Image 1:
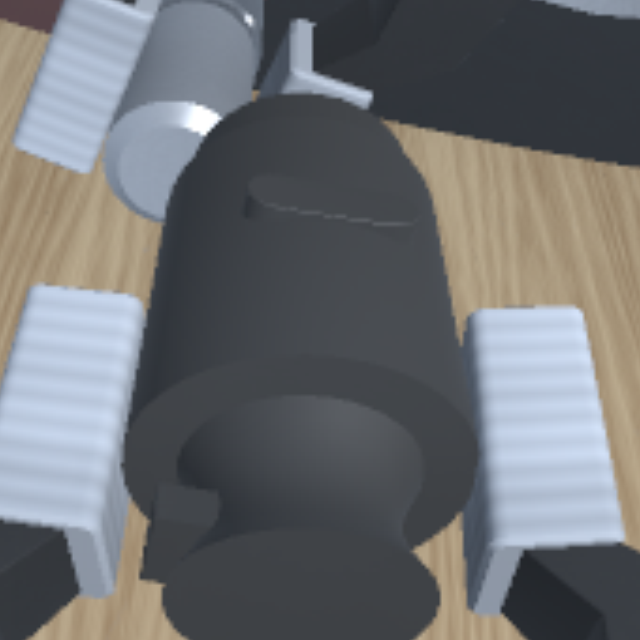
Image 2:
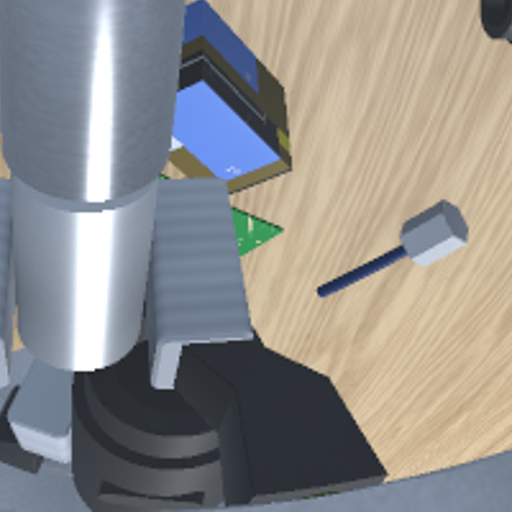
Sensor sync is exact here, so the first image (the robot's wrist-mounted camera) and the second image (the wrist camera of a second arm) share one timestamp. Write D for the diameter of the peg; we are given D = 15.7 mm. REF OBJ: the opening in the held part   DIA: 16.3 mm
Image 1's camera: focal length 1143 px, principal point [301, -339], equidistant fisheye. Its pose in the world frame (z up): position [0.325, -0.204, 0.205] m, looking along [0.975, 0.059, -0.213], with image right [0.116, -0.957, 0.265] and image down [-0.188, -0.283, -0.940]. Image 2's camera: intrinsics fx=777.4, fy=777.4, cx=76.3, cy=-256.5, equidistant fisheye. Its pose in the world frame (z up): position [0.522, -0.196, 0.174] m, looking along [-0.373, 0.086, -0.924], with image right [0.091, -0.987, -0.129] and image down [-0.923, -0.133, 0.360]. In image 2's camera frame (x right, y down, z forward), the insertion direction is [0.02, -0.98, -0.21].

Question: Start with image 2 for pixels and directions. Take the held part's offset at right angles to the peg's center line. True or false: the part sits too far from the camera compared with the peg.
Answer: False

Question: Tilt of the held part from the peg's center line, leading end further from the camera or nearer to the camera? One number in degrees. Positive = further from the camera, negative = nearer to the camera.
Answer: -4.4

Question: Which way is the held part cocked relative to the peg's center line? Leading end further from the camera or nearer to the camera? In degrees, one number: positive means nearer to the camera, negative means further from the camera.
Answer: +4.4

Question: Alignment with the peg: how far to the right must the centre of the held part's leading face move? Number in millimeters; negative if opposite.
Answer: -13.0

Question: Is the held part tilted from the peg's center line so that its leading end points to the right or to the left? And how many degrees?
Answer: left, 0.3 deg

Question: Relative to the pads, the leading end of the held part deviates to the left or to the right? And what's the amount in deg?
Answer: left, 1.9 deg
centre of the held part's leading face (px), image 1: [300, 183]
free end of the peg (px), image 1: [173, 173]
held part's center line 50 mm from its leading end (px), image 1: [300, 558]
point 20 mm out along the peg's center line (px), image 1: [154, 276]
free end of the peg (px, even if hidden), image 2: [78, 331]
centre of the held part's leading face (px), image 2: [177, 360]
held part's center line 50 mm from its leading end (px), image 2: [149, 480]
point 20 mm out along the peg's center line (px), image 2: [75, 401]
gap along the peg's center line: 1.0 mm
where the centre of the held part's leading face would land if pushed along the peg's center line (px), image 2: [178, 356]
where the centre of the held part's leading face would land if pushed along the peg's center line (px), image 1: [300, 179]
